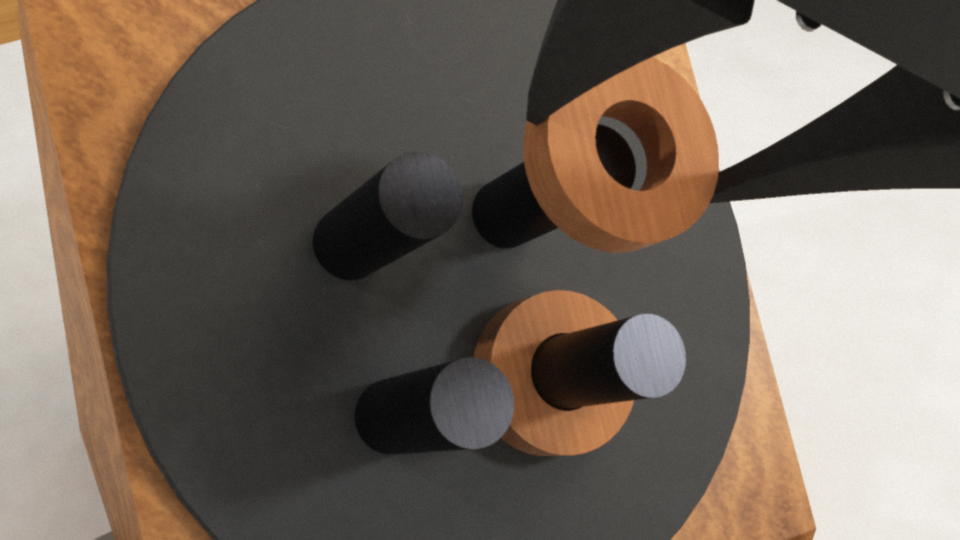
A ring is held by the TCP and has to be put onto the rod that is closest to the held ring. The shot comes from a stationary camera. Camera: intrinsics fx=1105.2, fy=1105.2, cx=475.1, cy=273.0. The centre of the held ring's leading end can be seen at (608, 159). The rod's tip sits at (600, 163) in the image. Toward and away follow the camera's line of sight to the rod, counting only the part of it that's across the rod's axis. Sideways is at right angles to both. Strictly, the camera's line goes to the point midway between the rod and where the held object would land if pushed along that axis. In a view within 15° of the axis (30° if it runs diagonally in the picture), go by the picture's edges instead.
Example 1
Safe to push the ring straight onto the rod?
Yes. It's lined up and straight, so guide it straight on.

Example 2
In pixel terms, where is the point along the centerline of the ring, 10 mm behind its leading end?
(627, 149)

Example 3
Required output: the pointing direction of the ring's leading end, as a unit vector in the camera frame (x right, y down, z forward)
[-0.39, 0.17, 0.90]

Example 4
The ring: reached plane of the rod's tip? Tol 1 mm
No

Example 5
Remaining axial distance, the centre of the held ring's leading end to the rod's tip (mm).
4.5 mm

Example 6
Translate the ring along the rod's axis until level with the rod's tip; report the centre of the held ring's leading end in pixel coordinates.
(599, 164)

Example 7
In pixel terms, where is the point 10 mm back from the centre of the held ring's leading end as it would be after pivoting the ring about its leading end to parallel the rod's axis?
(627, 149)
